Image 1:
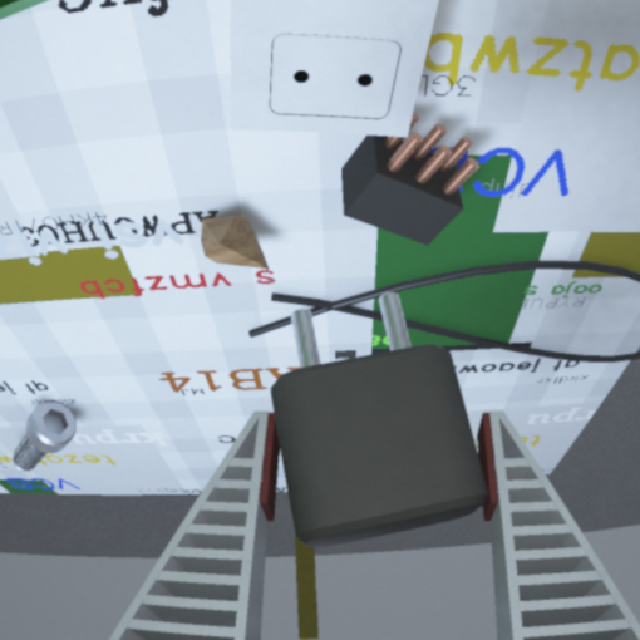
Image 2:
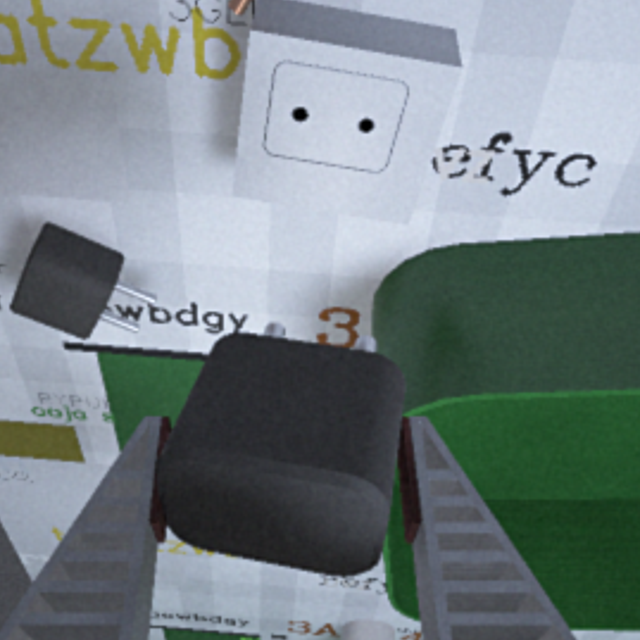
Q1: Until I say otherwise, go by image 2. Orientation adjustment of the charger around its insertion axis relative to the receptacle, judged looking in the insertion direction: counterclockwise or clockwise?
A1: clockwise
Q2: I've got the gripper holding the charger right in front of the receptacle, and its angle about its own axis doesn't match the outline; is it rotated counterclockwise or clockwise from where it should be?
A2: It's rotated 8° counterclockwise from where it should be.
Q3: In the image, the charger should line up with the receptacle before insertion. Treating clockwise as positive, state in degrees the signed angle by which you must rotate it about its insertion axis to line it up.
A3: +8°
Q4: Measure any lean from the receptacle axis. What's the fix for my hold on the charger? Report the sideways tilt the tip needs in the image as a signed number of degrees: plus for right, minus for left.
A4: -8°
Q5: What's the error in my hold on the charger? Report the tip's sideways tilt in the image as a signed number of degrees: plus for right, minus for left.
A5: 8°
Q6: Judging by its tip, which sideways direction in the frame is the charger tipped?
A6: Right
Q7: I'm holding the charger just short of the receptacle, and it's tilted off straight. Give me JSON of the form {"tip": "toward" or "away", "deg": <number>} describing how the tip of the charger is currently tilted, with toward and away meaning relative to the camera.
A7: {"tip": "away", "deg": 10}
